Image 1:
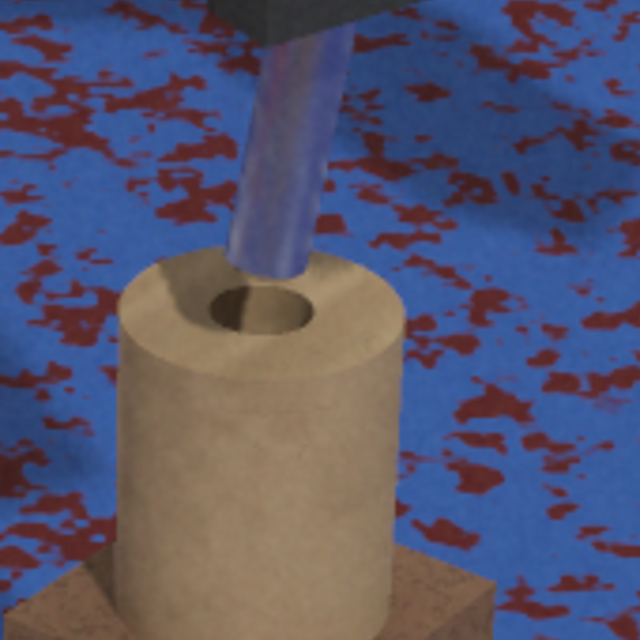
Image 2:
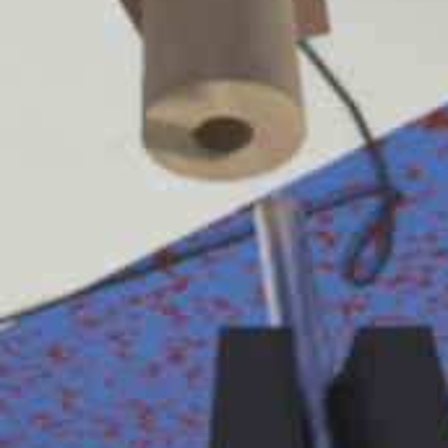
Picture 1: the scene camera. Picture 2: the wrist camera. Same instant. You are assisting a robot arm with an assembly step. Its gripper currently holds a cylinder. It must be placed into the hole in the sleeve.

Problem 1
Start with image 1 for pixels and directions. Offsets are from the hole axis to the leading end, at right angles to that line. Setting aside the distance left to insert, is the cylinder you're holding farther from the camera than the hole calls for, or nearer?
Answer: Nearer
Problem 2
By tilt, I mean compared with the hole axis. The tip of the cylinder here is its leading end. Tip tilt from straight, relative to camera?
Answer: 3° toward the camera.
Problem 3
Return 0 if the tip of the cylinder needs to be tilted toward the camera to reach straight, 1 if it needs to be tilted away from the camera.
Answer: 1
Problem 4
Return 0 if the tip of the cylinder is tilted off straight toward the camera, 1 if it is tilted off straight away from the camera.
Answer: 0
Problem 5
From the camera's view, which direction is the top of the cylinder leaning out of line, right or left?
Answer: Right
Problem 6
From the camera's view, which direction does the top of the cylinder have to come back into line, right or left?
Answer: Left
